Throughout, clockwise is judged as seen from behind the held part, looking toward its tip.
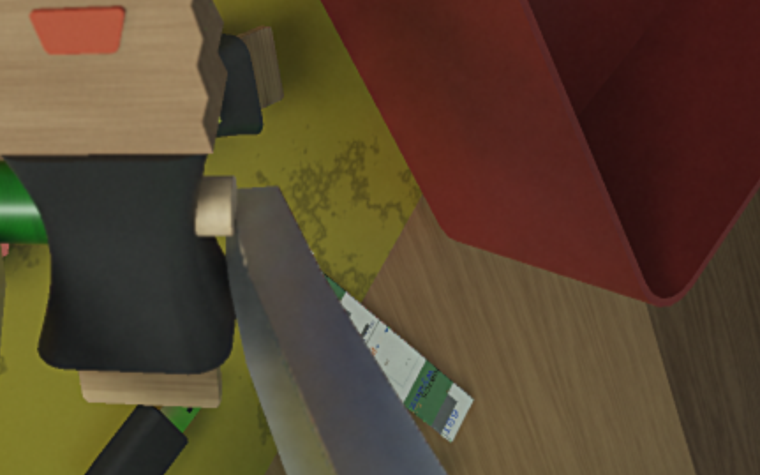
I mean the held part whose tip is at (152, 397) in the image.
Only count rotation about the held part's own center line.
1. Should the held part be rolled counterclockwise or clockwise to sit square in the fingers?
Counterclockwise
